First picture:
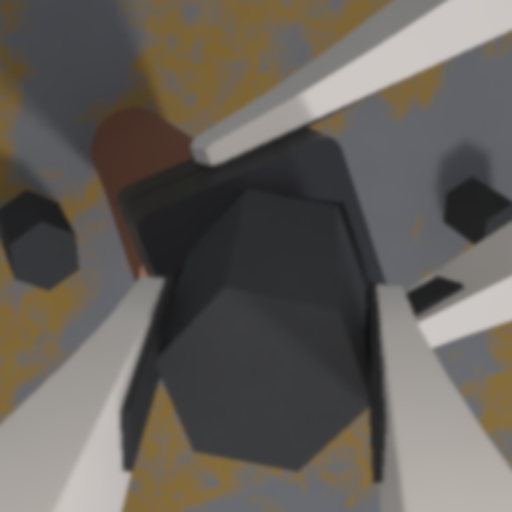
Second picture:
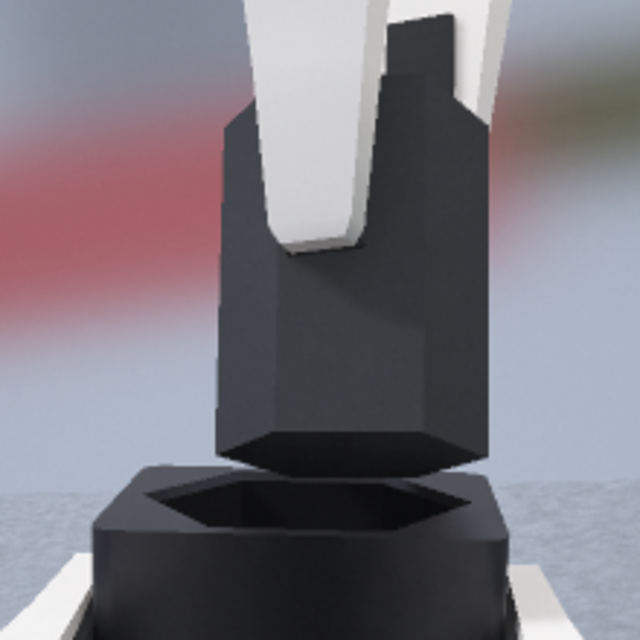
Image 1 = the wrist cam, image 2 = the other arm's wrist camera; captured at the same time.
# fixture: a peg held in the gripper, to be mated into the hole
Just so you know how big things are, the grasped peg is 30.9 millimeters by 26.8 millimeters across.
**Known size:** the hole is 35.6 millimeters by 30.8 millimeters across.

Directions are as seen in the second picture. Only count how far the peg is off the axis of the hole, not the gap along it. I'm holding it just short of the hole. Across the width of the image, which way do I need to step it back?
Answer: To the left.
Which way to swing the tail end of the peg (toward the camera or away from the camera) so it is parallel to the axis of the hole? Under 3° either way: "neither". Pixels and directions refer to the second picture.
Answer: Toward
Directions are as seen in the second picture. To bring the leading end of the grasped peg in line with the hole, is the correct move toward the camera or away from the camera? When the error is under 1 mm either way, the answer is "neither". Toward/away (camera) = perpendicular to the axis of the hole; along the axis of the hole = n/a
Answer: neither
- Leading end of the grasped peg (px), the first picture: [277, 270]
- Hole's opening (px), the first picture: [277, 286]
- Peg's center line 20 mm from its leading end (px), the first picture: [270, 322]
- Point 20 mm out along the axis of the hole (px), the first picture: [313, 321]
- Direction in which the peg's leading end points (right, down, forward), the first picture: [0.07, -0.45, 0.89]
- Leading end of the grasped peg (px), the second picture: [350, 456]
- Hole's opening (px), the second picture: [306, 498]
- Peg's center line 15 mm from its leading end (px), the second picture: [352, 328]
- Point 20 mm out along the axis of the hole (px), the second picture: [309, 322]
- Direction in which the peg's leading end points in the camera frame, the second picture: [-0.02, 0.99, -0.12]
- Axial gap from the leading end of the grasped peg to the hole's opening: 0.50 cm
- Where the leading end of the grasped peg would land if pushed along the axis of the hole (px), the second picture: [349, 499]
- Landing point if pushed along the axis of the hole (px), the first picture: [268, 262]
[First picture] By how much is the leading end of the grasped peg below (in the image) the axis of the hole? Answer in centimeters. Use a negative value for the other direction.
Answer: -0.46
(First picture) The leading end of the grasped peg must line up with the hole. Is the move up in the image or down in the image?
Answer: Down
